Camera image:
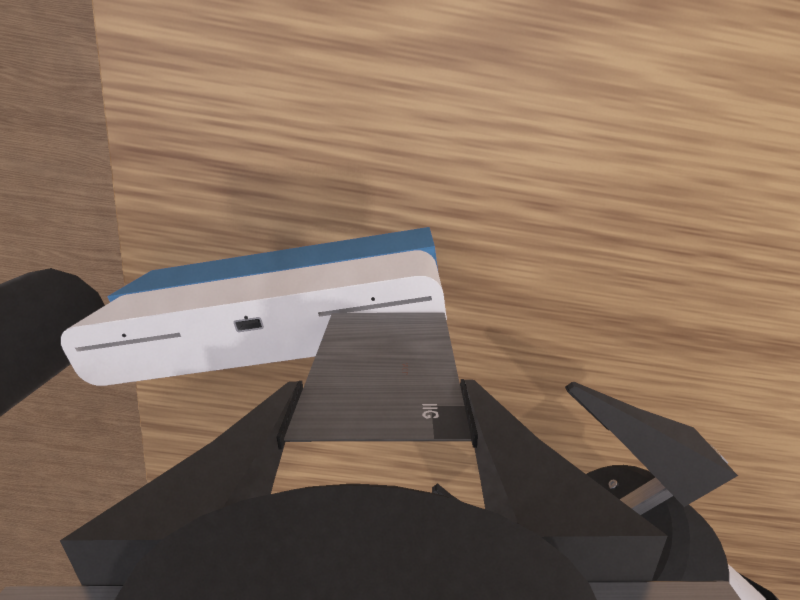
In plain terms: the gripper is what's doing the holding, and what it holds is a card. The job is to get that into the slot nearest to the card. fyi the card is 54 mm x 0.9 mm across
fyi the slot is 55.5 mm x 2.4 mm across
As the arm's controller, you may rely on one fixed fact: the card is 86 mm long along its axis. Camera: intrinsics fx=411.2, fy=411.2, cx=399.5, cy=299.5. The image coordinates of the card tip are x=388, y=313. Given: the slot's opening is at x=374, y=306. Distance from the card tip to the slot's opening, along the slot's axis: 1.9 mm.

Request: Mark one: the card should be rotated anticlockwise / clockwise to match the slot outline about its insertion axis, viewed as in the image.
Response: anticlockwise
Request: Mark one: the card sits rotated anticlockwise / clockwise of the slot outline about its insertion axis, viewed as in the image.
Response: clockwise
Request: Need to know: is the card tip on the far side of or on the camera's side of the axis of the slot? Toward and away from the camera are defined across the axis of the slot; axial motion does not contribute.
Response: Far side
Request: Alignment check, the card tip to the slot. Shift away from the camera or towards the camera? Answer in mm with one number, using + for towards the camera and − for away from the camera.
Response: 2.0
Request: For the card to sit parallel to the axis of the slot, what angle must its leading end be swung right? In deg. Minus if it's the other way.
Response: 0
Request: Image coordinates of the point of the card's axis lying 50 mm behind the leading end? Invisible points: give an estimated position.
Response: x=383, y=371
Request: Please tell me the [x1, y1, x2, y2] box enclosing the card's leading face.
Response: [334, 312, 441, 314]
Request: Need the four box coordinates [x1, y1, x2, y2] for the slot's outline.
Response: [317, 295, 432, 316]
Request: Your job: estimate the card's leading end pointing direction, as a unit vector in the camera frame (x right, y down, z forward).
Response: [0.01, -0.40, 0.92]
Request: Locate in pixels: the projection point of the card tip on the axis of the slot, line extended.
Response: x=374, y=308
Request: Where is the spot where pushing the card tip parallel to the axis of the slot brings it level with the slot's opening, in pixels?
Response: x=388, y=311
